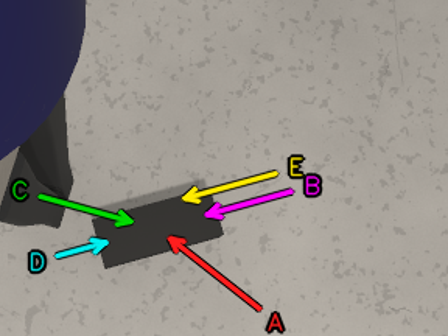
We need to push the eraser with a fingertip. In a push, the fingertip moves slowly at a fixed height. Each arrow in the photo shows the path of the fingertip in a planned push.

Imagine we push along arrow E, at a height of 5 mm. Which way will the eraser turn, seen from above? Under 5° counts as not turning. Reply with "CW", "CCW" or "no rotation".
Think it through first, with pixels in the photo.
The push goes from (275, 173) to (184, 198).
In the photo, it goes mostly left.
The center of mass is at (157, 228).
The push's line passes above the center of mass.
Pushing left, above the center of mass, turns it counterclockwise.
Answer: CCW
